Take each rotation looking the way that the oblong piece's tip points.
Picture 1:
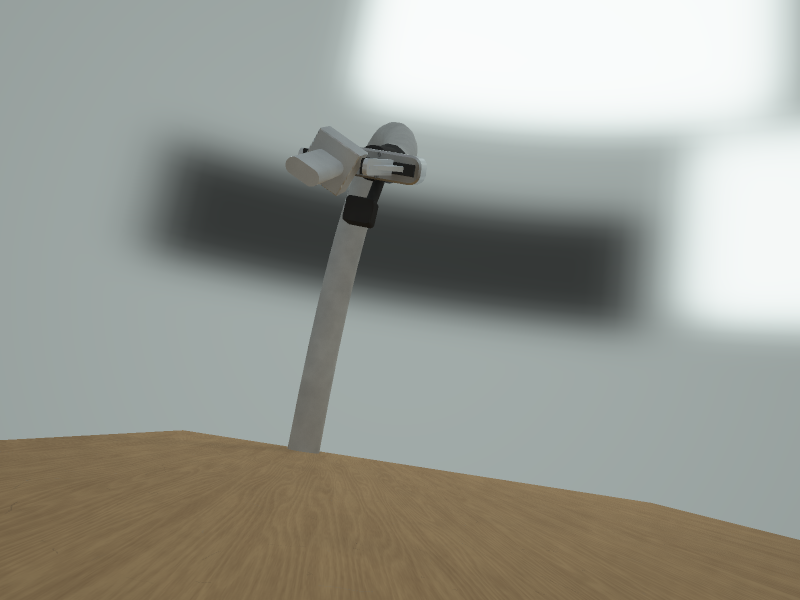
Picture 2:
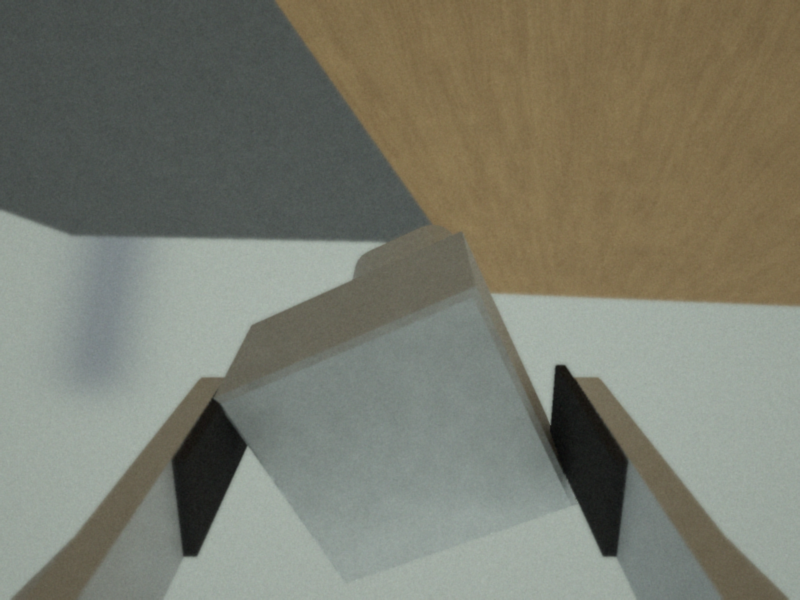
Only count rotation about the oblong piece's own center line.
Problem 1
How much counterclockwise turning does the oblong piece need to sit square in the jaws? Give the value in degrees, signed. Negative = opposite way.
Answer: -26
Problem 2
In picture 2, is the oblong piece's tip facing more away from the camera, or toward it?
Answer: away
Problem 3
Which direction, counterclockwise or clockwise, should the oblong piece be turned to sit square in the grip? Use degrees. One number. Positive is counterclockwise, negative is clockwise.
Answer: -26
